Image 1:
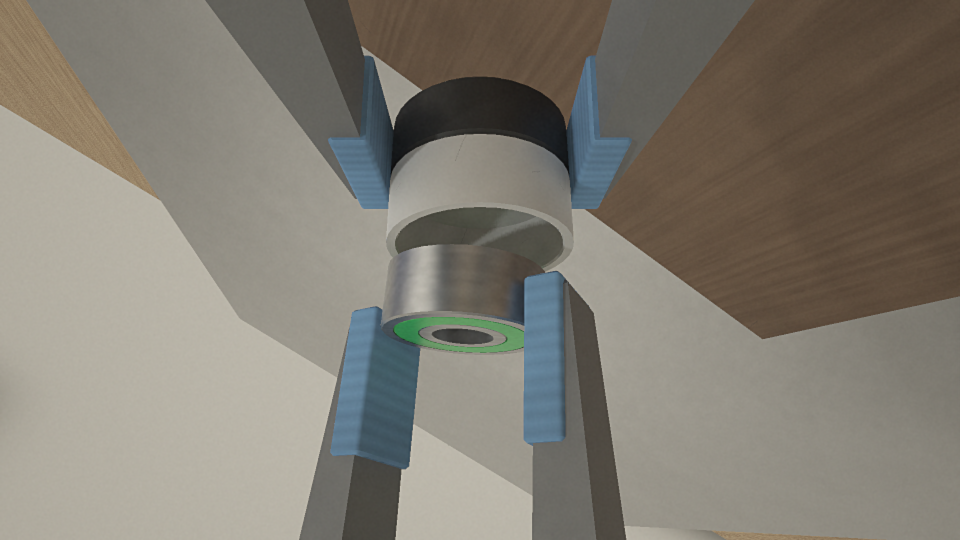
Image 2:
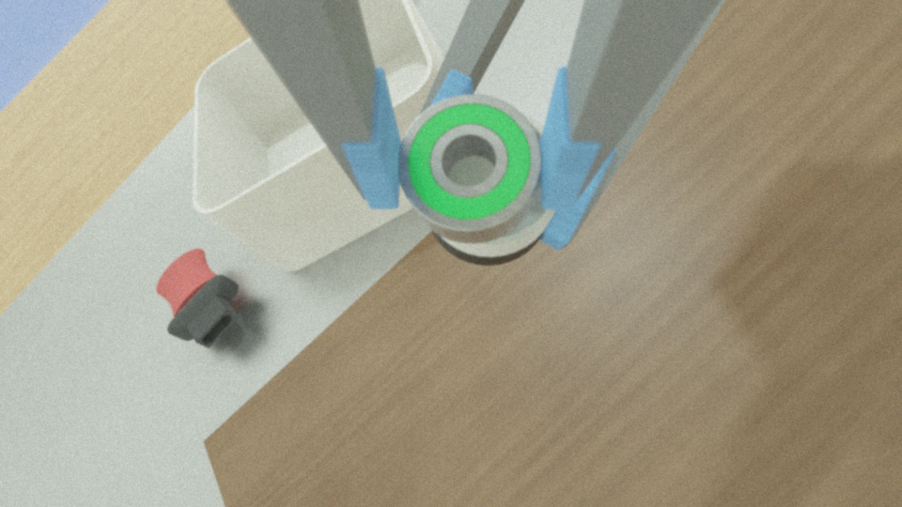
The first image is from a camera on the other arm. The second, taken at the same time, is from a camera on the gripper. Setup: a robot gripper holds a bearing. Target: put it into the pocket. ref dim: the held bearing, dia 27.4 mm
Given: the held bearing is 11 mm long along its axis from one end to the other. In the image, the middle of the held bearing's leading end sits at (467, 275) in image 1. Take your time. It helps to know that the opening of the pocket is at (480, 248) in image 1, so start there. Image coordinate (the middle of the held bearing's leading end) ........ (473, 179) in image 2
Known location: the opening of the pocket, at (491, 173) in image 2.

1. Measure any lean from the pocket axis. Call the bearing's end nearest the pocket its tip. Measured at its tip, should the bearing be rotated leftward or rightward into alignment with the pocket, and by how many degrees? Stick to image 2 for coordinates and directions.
Leftward, 5°
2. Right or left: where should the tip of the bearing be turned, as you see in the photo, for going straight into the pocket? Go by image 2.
left
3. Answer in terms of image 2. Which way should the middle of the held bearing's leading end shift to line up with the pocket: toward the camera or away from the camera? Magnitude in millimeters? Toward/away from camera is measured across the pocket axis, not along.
Away, 2.9 mm
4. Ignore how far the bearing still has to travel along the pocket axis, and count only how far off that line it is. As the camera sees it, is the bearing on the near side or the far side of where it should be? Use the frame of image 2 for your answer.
the near side
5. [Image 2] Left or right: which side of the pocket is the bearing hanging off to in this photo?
left
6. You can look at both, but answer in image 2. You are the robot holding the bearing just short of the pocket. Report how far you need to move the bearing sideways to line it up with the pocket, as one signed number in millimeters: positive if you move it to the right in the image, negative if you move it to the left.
+3.7 mm
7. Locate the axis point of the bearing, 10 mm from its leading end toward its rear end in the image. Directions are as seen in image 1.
(463, 331)
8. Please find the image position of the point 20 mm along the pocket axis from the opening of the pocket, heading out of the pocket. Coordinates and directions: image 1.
(480, 364)
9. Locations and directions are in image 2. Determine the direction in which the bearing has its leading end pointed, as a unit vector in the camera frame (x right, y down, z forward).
[0.11, 0.21, 0.97]
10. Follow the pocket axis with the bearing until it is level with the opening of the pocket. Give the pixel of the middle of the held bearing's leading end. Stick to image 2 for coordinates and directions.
(472, 184)
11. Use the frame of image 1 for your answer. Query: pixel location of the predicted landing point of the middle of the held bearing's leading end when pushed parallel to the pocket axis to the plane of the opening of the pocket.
(467, 258)
